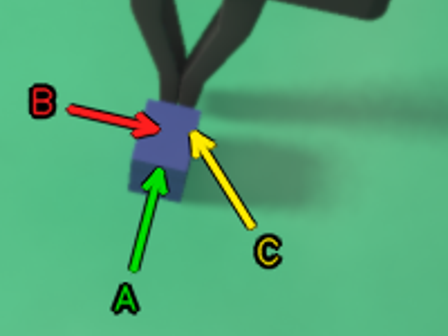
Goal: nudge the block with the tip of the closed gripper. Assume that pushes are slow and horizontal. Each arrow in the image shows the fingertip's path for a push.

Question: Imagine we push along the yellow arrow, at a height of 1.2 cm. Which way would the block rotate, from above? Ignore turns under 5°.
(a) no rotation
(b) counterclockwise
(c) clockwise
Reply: b
